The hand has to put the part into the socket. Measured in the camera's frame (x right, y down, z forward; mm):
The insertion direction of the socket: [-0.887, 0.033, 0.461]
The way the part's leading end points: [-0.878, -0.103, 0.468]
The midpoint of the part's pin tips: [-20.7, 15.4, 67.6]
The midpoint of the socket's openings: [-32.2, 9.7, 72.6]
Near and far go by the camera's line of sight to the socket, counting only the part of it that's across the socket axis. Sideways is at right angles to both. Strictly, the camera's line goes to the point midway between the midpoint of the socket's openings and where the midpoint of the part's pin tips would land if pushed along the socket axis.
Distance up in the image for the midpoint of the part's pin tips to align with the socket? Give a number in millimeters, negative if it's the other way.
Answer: 5.8
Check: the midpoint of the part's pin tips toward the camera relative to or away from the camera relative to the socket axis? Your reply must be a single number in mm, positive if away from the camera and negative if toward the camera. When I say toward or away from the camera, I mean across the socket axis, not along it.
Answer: 2.1
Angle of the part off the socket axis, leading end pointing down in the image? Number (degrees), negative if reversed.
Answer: -8
